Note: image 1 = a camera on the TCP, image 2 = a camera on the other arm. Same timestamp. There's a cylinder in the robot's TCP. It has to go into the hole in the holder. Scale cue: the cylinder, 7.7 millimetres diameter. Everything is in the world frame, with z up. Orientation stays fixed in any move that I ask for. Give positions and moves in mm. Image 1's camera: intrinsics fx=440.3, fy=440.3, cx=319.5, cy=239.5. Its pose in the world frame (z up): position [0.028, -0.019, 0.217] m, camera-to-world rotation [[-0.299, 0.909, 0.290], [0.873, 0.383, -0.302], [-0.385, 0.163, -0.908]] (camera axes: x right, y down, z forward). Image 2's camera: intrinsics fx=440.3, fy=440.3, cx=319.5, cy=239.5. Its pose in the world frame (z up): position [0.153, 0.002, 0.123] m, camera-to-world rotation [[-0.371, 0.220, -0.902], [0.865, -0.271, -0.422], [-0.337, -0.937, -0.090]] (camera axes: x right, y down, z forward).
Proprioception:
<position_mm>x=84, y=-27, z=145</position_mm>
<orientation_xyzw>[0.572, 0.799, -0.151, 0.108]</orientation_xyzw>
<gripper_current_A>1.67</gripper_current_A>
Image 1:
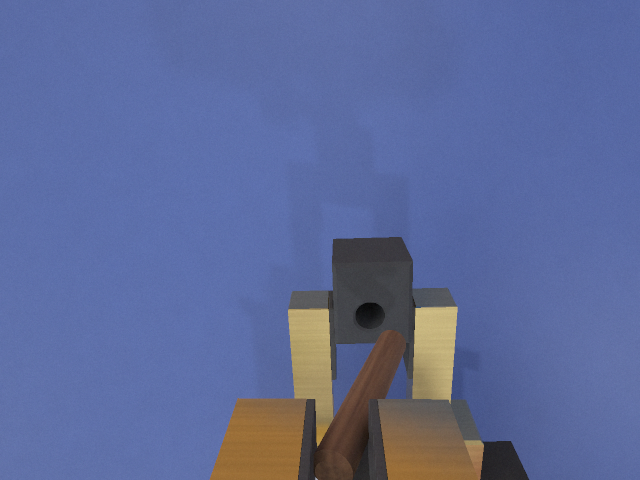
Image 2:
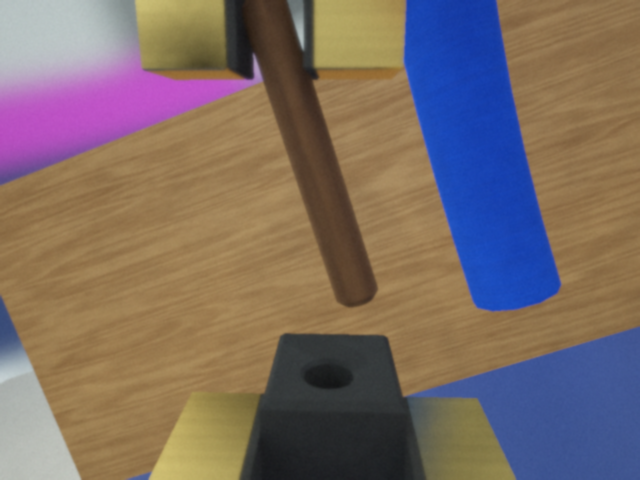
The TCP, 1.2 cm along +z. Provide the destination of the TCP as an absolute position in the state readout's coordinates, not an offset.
x=84, y=-27, z=157
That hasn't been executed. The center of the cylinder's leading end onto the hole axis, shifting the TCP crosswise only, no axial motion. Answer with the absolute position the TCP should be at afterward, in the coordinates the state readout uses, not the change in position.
x=86, y=-32, z=147
